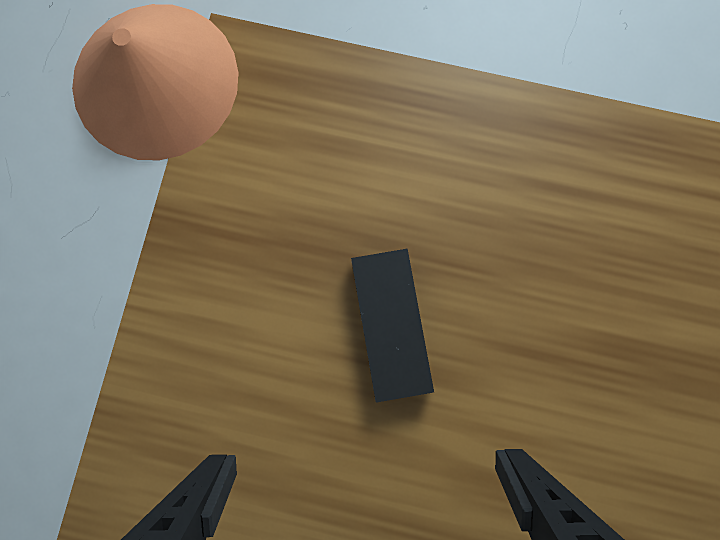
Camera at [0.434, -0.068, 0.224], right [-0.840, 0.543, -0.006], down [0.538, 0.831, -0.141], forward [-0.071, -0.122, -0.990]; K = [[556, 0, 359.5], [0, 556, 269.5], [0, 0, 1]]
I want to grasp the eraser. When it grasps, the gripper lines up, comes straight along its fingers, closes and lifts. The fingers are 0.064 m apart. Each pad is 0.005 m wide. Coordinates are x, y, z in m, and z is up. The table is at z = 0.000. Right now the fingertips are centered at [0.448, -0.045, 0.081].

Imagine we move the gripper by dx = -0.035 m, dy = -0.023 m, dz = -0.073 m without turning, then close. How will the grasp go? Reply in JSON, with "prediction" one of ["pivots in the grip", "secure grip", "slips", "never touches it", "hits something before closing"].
{"prediction": "secure grip"}

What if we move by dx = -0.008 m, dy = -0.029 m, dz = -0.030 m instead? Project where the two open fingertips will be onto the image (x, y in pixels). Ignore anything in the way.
[230, 347] and [438, 343]

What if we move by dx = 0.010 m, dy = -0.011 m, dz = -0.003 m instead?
[184, 444] and [435, 439]
